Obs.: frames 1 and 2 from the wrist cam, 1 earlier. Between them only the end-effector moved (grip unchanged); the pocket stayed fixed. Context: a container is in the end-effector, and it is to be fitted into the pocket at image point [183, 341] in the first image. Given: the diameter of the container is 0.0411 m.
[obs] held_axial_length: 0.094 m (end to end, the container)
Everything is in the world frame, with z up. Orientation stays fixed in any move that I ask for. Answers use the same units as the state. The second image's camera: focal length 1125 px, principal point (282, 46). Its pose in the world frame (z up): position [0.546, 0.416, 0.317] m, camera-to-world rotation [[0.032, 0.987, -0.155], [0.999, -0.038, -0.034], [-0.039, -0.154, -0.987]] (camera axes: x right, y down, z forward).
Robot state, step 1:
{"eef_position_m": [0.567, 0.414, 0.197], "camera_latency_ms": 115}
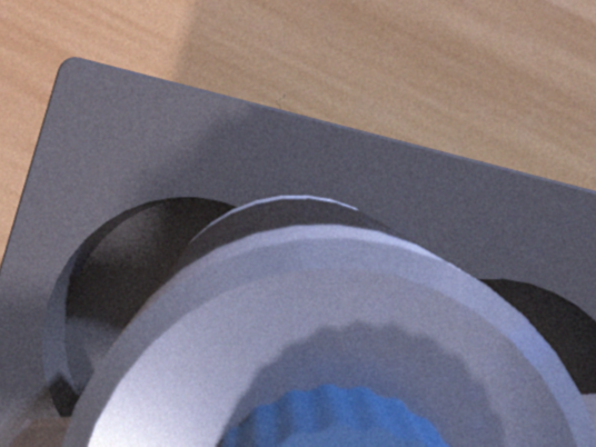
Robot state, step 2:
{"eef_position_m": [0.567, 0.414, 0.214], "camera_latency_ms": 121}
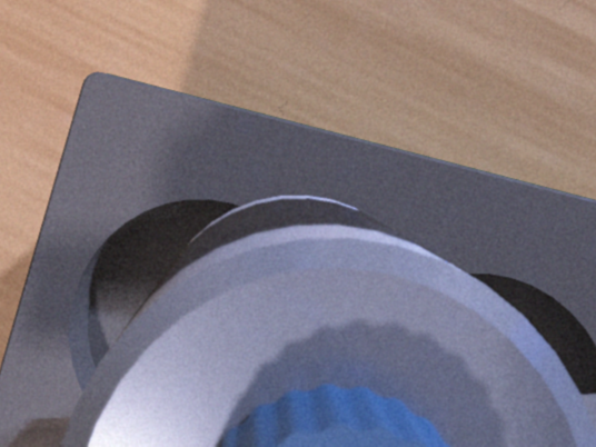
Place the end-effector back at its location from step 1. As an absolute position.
[0.567, 0.414, 0.197]
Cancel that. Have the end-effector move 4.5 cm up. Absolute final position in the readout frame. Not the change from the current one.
[0.567, 0.414, 0.259]
